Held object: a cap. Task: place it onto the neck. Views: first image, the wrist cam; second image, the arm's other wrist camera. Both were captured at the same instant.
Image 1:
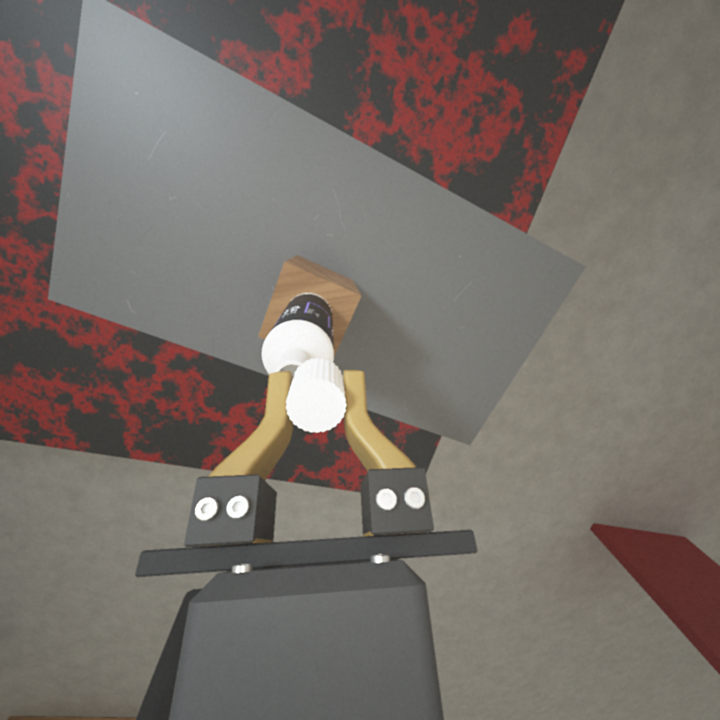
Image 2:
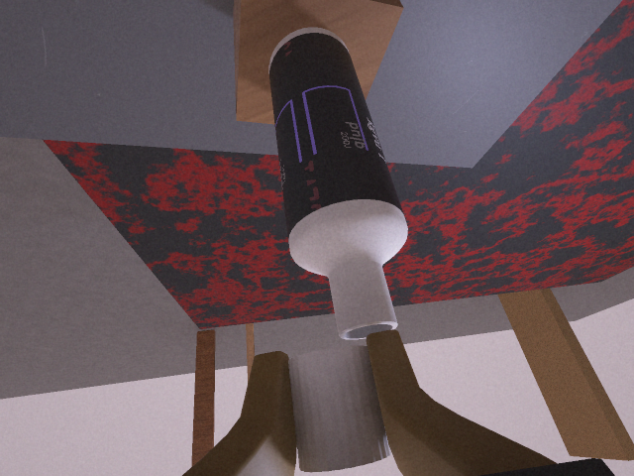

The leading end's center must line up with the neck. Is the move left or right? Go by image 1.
Left
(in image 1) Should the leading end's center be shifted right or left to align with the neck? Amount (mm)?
10.6 mm left
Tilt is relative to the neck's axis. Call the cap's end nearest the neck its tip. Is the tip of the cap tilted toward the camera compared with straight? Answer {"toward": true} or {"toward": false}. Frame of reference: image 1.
{"toward": false}
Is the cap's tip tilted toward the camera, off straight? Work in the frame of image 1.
No.
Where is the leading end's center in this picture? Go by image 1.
(318, 381)
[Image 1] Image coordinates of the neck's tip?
(292, 377)
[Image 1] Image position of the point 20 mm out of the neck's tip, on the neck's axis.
(286, 401)
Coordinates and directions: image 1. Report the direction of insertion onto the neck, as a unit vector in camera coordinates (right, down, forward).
[-0.09, -0.36, 0.93]
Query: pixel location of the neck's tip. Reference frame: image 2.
(368, 331)
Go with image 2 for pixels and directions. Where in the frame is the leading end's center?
(328, 354)
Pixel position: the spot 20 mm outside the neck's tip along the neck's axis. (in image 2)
(388, 422)
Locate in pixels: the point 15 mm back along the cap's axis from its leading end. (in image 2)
(339, 424)
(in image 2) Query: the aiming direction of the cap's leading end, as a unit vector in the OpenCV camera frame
[-0.15, -0.88, 0.46]
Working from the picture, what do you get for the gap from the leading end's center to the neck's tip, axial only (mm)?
3.7
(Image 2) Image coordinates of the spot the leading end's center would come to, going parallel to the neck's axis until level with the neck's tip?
(326, 339)
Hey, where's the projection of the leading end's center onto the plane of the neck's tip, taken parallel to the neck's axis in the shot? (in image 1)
(318, 377)
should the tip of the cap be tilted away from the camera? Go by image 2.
yes
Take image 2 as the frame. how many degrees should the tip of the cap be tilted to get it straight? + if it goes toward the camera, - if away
-3°
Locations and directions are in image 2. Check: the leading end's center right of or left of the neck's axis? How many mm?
10.8 mm left
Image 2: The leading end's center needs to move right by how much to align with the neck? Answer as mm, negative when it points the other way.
+10.8
